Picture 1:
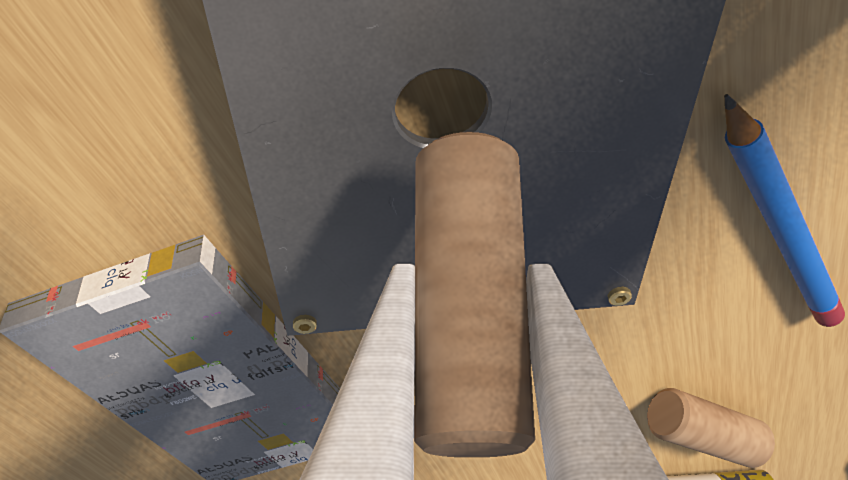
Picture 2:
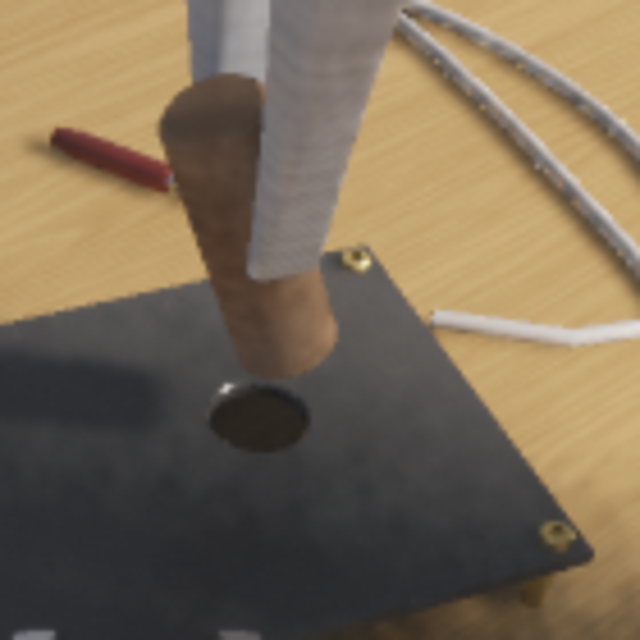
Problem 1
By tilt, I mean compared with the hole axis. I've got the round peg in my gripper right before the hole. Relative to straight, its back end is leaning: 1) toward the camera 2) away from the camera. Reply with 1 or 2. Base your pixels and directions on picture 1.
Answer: 2
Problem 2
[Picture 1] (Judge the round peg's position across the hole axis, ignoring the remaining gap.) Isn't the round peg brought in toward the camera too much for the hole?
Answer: Yes
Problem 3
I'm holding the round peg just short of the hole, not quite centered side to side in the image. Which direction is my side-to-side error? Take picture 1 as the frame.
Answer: Rightward.
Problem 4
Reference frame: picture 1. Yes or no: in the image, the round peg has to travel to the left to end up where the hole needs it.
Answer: Yes
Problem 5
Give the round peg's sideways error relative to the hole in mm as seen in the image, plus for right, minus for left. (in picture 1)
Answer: +3.0 mm
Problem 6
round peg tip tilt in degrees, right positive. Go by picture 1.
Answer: 9
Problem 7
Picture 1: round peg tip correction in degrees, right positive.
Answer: -9
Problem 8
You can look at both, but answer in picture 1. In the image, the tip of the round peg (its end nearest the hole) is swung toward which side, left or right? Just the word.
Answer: right
